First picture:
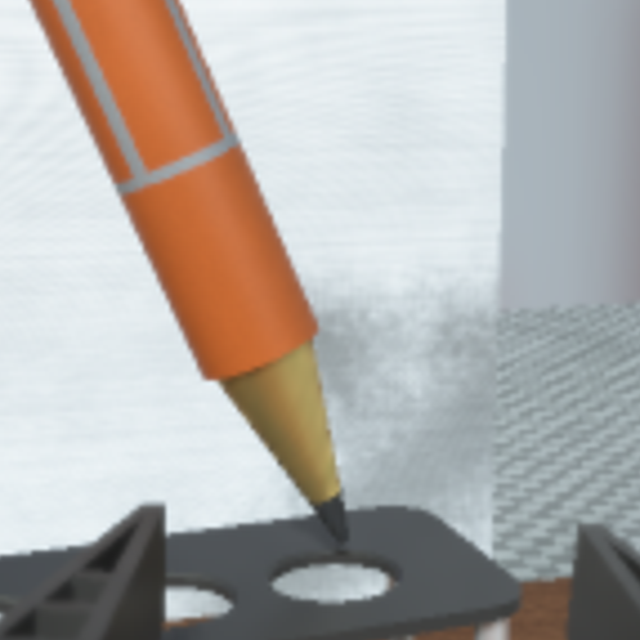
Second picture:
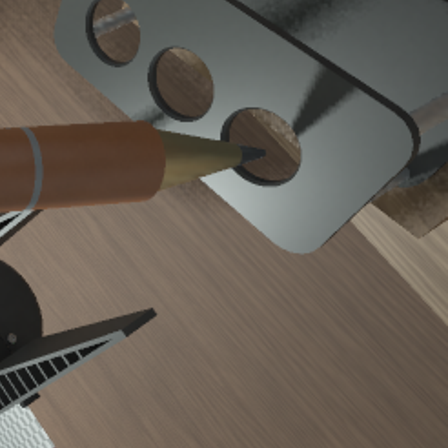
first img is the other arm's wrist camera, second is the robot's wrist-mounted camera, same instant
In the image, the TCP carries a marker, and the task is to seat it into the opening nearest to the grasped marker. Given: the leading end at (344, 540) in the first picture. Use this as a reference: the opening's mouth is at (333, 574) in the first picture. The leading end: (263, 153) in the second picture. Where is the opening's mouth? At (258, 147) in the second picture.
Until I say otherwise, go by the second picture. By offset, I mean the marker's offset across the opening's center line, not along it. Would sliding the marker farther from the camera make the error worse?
No

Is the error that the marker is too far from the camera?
No

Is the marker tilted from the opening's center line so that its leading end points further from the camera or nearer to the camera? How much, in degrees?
Nearer, 0.8°

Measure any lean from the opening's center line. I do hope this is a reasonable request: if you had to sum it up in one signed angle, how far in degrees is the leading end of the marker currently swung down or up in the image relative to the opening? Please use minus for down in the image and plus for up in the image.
-21.8°

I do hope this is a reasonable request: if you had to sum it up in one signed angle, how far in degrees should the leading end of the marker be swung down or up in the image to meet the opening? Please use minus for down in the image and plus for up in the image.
+21.8°
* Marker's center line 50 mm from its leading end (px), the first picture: (209, 235)
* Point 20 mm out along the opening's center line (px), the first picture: (331, 447)
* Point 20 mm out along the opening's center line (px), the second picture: (199, 180)
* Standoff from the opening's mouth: 3.9 mm
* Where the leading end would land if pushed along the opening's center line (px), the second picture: (274, 146)
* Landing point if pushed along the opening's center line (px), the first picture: (344, 564)

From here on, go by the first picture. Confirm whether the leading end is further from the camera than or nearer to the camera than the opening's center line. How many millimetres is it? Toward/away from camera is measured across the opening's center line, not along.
Further, 3.9 mm

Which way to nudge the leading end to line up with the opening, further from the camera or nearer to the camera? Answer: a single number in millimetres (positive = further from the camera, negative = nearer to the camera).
-3.9
